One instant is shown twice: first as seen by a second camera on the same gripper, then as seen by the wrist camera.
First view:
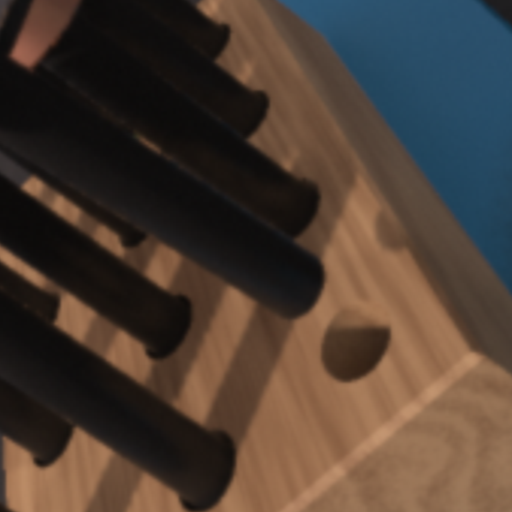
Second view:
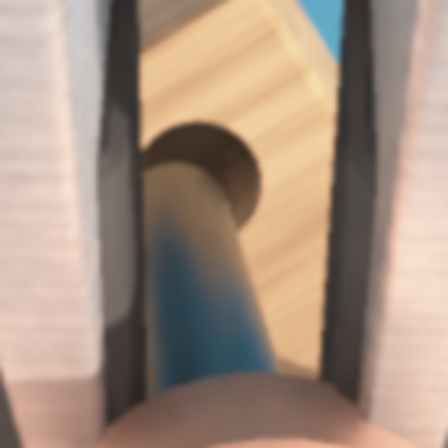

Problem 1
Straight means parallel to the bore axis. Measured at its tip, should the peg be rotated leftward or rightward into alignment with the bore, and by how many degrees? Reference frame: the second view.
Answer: Rightward, 4.9°
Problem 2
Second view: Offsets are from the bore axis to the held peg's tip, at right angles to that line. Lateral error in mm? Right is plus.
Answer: -1.2 mm
